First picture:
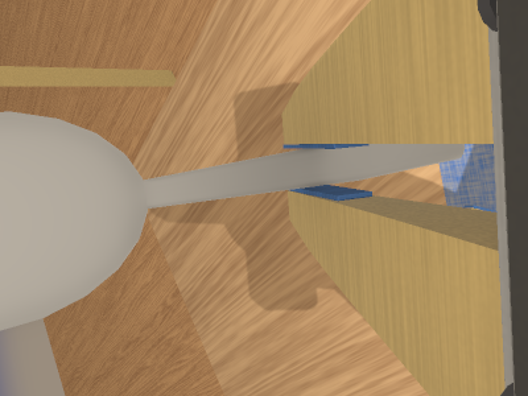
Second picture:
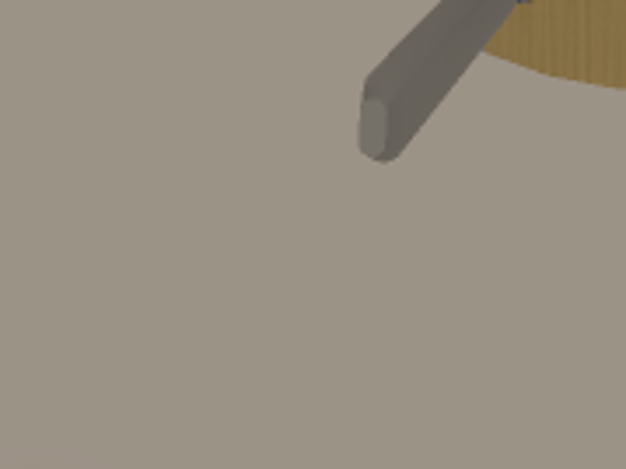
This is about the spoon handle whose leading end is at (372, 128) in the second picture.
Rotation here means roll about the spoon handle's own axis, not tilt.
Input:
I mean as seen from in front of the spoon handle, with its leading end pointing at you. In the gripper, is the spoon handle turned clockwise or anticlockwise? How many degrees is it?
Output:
clockwise, 8°
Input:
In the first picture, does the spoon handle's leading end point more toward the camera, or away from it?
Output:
away
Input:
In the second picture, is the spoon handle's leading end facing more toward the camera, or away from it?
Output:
toward
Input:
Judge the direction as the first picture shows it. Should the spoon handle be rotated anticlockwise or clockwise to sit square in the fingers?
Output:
clockwise
